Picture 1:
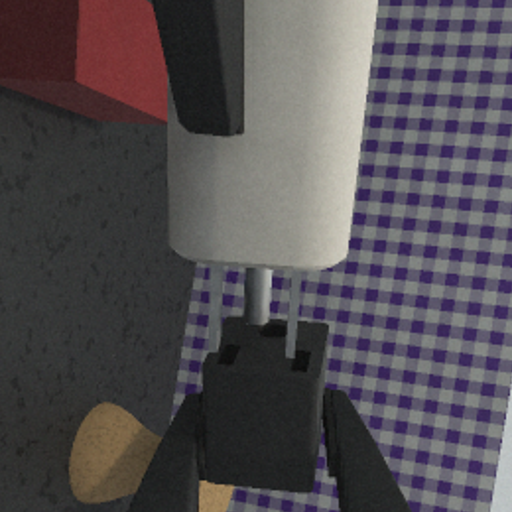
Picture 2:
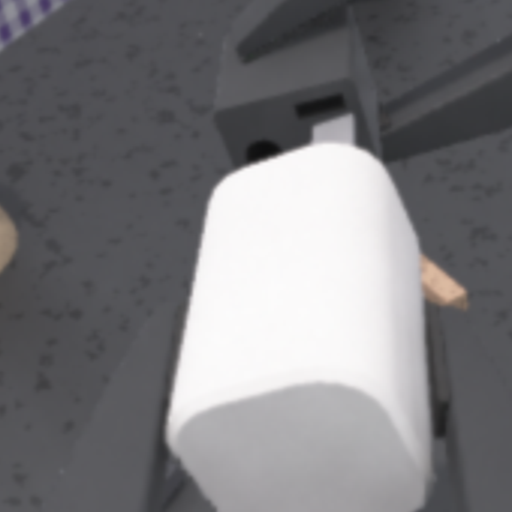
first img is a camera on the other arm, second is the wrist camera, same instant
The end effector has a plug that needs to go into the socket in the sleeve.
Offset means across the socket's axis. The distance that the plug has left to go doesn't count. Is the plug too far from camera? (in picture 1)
No
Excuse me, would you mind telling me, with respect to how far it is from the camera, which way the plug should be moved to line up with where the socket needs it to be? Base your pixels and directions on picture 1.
Farther from the camera
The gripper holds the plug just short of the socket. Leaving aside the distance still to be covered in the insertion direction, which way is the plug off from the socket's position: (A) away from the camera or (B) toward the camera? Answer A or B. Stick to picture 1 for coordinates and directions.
B
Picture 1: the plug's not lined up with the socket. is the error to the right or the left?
to the left
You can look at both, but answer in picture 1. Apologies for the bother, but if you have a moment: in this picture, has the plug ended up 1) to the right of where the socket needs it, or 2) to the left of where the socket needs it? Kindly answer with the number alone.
2
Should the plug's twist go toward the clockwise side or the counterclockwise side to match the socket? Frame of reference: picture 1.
clockwise
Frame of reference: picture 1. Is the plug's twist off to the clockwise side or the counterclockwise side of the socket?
counterclockwise
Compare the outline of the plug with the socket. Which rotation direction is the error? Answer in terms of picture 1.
Counterclockwise
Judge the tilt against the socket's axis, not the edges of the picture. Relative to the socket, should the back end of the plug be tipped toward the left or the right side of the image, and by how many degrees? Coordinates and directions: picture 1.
Toward the left side, 2.6 degrees
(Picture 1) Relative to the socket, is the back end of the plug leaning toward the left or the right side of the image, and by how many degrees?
Toward the right side, 2.6 degrees
